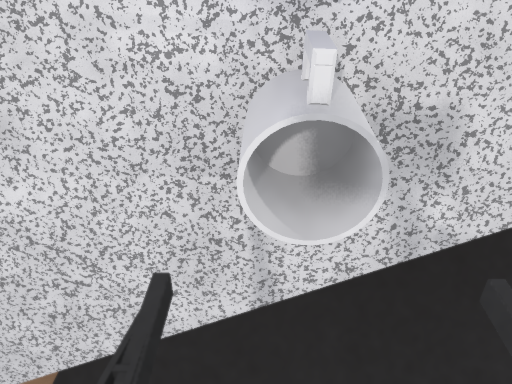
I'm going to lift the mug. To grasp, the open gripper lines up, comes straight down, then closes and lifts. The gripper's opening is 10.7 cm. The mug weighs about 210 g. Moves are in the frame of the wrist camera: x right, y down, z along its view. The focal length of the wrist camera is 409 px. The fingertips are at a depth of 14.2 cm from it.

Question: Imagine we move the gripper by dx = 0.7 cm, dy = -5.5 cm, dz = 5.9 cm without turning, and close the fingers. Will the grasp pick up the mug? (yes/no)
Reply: no

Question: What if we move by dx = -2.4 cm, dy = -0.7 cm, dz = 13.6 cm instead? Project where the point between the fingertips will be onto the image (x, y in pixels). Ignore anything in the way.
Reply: (256, 230)

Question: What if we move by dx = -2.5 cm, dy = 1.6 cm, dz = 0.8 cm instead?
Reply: (254, 326)

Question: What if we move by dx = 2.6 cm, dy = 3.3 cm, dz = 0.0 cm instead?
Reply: (400, 380)
